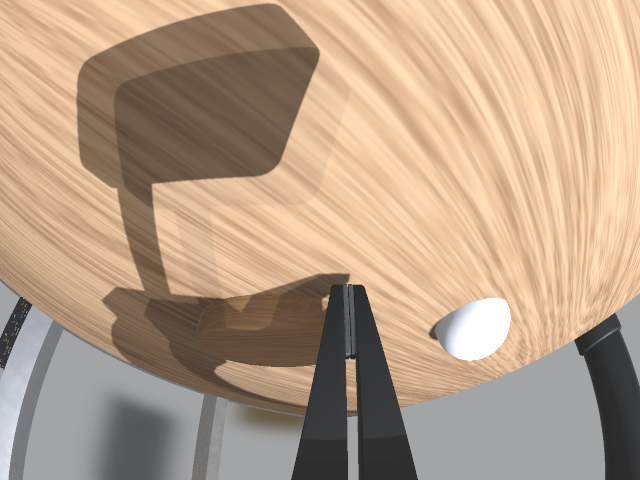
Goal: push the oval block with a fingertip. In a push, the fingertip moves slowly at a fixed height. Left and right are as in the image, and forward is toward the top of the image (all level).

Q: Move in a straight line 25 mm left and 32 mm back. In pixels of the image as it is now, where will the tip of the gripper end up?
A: [291, 322]

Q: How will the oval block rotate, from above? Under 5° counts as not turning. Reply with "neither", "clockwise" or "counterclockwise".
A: neither

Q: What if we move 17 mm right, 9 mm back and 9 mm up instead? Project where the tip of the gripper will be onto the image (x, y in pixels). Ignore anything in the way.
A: [385, 315]

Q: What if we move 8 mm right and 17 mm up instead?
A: [370, 324]
